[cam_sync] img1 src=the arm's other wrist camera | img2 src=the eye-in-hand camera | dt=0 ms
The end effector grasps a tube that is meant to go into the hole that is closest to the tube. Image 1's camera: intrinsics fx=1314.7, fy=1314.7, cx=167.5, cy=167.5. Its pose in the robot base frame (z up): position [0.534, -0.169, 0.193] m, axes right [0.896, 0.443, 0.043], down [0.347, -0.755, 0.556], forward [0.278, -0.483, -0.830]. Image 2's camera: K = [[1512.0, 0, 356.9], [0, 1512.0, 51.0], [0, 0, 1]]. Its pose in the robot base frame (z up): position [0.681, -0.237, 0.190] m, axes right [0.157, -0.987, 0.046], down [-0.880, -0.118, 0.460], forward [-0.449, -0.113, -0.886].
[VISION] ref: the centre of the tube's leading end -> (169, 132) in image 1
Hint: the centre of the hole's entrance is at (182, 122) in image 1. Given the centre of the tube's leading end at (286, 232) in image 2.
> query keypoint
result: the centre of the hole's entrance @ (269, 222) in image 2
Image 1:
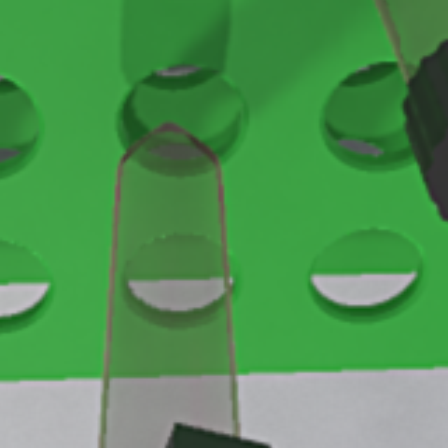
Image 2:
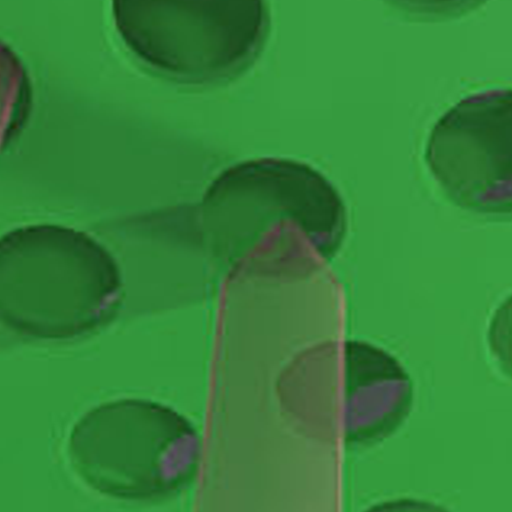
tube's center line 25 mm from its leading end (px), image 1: (169, 234)
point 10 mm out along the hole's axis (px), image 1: (186, 163)
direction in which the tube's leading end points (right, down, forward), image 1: [0.00, -0.50, 0.86]
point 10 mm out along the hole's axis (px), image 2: (268, 273)
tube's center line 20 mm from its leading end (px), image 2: (278, 349)
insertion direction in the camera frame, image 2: [-0.05, -0.46, 0.89]
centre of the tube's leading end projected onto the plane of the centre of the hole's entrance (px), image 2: (286, 231)
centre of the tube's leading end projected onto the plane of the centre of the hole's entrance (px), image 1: (169, 131)

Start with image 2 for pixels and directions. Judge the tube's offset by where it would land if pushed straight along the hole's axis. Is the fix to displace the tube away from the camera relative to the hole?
No

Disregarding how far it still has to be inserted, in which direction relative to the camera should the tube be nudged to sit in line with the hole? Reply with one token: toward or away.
toward

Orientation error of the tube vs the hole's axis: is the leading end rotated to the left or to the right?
right

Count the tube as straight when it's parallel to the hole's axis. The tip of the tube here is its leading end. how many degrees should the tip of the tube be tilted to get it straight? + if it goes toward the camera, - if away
-3°
